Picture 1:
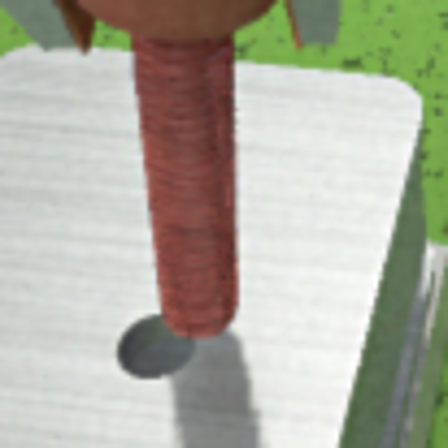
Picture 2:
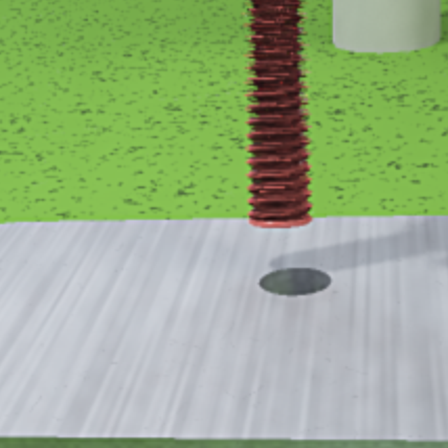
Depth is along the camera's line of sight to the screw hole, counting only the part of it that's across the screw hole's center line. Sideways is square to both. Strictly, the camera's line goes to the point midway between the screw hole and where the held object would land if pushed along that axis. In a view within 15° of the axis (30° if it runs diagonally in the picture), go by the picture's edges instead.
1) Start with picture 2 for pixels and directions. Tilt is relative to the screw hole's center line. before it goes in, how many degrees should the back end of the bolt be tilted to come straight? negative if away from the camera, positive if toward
+10°

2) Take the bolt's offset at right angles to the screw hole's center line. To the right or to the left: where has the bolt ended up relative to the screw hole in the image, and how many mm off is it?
To the left, 1.9 mm

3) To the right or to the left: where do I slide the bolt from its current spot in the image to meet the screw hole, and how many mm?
To the right, 1.9 mm

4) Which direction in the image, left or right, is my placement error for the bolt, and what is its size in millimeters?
Left, 1.9 mm

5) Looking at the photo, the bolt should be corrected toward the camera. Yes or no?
Yes

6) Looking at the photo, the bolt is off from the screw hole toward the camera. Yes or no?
No
